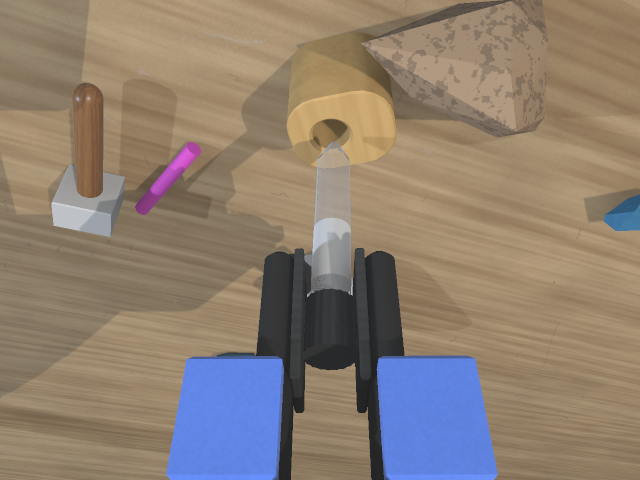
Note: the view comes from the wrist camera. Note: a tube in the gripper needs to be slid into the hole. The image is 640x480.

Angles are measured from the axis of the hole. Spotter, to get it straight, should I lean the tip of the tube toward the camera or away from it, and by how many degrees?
Toward the camera, 2°
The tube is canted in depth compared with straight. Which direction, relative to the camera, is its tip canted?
Away from the camera
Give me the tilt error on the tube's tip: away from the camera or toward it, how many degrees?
Away from the camera, 2°
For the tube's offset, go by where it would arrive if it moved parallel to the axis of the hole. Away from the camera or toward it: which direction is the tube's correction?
Away from the camera.
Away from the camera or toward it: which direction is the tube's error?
Toward the camera.
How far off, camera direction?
2 mm too close to the camera.
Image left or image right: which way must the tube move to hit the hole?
Image left
